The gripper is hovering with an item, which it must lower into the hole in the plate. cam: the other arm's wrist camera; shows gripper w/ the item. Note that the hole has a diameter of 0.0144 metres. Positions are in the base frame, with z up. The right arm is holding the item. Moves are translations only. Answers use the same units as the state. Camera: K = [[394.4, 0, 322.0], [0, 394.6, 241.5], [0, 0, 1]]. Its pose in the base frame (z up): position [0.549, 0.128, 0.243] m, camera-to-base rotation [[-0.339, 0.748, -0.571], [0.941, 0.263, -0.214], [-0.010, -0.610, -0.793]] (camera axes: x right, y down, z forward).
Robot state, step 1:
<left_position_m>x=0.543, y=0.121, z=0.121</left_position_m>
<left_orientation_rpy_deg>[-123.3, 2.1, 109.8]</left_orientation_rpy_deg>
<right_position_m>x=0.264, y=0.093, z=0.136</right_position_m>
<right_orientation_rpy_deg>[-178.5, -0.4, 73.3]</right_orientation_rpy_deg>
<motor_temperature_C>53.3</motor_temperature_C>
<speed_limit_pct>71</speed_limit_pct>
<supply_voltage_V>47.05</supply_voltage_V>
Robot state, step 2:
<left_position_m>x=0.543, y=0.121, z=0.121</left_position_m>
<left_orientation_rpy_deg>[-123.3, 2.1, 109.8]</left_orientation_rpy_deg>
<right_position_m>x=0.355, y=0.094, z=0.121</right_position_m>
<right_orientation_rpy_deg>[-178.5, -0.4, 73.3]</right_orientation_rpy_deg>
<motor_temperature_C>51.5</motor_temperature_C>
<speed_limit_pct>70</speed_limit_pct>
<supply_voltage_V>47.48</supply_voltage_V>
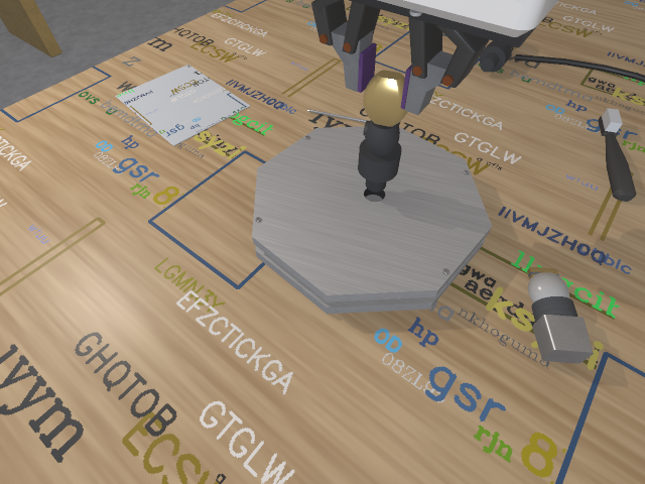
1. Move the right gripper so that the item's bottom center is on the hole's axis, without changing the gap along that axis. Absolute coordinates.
x=0.355, y=0.094, z=0.121
